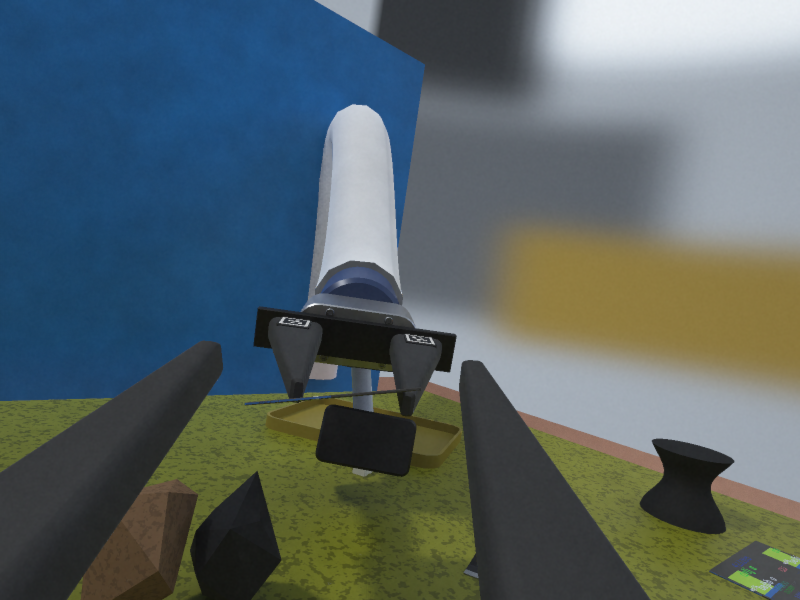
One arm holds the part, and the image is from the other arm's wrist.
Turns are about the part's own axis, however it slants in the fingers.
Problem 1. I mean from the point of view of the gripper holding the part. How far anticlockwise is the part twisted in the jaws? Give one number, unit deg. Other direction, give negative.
-12
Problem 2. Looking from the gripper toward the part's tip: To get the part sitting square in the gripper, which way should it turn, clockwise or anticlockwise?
anticlockwise
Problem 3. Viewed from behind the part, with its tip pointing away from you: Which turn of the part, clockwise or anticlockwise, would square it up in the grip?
anticlockwise
